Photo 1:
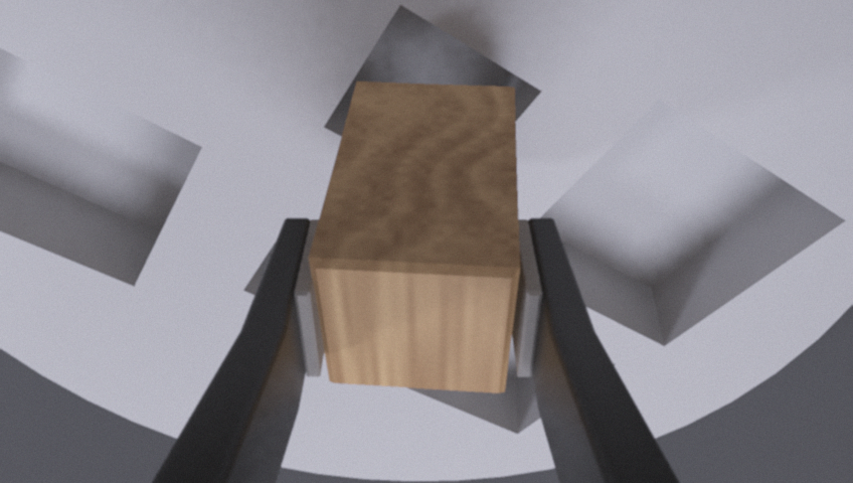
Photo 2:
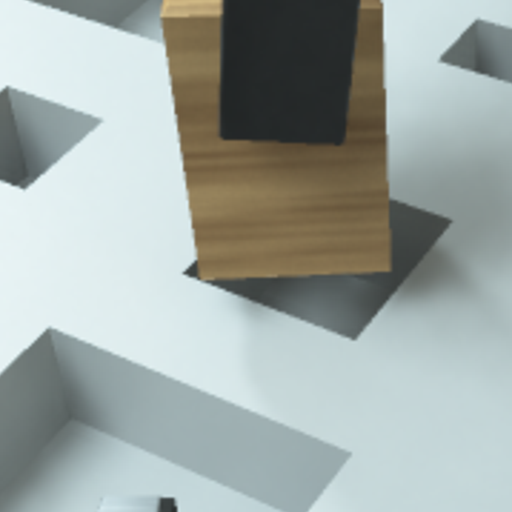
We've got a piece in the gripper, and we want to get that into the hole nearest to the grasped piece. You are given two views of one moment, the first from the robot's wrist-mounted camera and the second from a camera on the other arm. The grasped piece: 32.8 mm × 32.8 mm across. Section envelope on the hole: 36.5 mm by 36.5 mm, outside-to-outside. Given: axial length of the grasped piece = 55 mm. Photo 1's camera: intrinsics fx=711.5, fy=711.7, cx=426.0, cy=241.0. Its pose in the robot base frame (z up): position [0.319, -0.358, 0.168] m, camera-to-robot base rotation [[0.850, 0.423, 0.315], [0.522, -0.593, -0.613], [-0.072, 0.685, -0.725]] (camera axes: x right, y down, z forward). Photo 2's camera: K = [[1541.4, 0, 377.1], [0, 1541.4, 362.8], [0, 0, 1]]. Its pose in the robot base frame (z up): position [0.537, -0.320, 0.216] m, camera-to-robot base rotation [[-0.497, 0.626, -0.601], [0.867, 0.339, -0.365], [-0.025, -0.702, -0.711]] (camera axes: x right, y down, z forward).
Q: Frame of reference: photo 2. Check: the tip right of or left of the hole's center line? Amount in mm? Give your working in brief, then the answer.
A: Tip at [296, 219], hole at [319, 246]
Gap along the axis ≈ 8.4 mm
Pushed straight in, it lands at [299, 254]
Its miss has a component of 21.2 px left
Scale that way ≈ 5.44 px/mm
Offset = 21.2 / 5.44 = 3.9 mm
So: 3.9 mm left
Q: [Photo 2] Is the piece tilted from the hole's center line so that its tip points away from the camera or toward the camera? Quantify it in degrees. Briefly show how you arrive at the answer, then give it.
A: Tip at [296, 219]
10 mm back along its center line: [292, 175]
If it were straight, that would be at [292, 175]
The difference has a component of 0.1 px away from the camera
At about 3.56 px/mm, that's 0.1 / 3.56 = 0.0 mm
Its tail end leans asin(0.0 / 10) = 0° that way
So: 0°
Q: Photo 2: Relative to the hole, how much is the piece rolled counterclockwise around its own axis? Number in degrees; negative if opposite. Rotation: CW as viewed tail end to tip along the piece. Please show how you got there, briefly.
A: Across its tip, its midline runs from [211, 223] to [380, 215]
Matched to the hole, that would run from [225, 194] to [369, 245]
So it's rolled about 32° counterclockwise
So: 32
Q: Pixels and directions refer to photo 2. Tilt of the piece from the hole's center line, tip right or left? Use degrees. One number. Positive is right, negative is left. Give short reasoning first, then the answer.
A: Tip at [296, 219]
10 mm back along its center line: [292, 175]
If it were straight, that would be at [292, 175]
The difference has a component of 0.2 px left
At about 5.72 px/mm, that's 0.2 / 5.72 = 0.0 mm
Its tail end leans asin(0.0 / 10) = 0° that way
So: 0
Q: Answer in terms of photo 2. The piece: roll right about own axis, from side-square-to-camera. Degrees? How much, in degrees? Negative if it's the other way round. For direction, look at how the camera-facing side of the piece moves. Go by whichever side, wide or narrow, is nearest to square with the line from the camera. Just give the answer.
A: -3
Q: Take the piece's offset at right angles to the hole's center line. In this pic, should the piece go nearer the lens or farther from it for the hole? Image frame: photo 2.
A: Farther
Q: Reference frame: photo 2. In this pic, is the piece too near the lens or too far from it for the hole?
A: Too near
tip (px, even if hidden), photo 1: [435, 145]
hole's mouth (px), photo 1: [429, 109]
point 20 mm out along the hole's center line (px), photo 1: [422, 162]
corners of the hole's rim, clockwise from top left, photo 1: [400, 4], [542, 91], [452, 195], [323, 127]
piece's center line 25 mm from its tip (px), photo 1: [427, 219]
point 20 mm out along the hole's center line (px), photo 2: [313, 160]
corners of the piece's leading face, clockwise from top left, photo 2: [214, 170], [377, 163], [383, 271], [207, 279]
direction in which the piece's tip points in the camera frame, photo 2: [0.03, 0.70, 0.71]
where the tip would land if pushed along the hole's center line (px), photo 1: [437, 124]
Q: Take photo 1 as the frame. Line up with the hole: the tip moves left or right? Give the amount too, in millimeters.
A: 2.3 mm left
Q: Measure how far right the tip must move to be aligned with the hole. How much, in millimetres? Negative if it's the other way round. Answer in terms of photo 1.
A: -2.3
